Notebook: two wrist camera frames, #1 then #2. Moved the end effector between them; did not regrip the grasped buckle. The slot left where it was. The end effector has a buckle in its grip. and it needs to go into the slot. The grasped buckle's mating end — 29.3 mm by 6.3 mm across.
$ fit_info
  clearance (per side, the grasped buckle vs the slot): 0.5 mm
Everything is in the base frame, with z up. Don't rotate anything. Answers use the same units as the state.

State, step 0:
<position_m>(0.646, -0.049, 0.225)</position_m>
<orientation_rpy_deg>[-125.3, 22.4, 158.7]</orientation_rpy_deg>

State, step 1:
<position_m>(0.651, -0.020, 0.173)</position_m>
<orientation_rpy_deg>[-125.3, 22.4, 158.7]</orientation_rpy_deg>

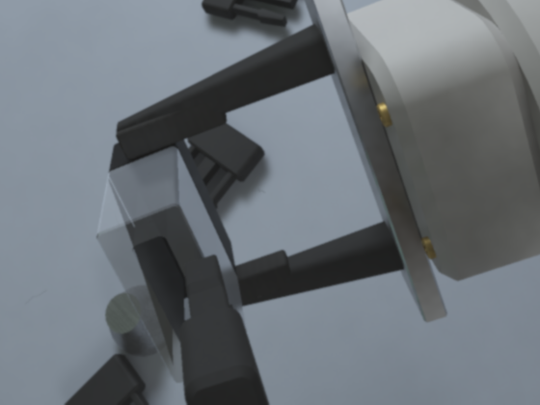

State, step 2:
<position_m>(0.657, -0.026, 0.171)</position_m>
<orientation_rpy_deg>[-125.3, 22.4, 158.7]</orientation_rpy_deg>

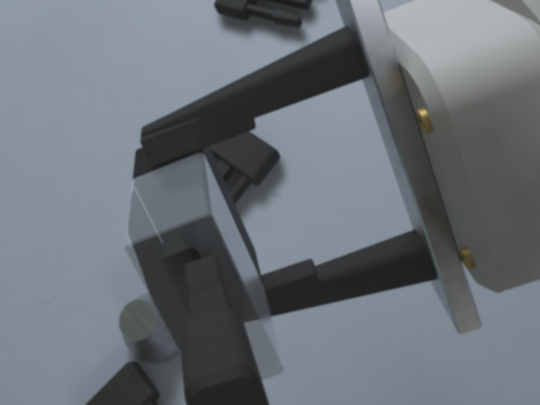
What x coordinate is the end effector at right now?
0.657
